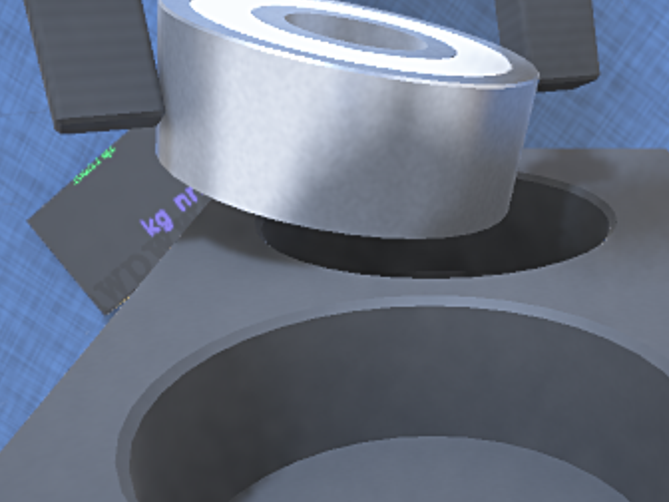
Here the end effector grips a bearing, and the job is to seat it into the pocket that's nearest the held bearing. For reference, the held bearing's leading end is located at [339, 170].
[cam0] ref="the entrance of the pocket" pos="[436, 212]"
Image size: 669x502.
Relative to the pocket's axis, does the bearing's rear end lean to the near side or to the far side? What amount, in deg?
Near side, 2°
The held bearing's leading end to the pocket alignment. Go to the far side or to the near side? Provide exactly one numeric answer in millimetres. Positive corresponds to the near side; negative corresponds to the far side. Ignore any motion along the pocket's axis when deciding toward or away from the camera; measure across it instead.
1.3
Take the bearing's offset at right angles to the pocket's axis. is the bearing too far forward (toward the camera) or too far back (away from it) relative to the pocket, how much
too far back, 1.3 mm
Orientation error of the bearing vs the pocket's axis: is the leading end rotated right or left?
Left
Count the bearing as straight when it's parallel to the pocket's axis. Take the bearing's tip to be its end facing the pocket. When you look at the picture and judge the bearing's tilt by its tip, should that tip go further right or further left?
The tip should go further right.
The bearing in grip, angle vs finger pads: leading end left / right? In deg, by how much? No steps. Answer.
Left, 9°
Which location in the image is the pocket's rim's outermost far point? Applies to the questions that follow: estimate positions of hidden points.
[427, 167]
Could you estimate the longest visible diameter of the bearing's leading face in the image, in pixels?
357 px
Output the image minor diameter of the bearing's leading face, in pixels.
106 px
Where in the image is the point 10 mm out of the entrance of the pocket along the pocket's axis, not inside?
[435, 132]
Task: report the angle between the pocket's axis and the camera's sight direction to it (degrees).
73°
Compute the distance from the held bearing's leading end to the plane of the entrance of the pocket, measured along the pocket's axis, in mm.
5.4 mm
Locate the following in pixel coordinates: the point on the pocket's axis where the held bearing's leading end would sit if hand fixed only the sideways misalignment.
[435, 170]
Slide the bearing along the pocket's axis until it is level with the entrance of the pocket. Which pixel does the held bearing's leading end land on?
[342, 212]
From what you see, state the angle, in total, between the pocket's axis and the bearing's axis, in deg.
11°
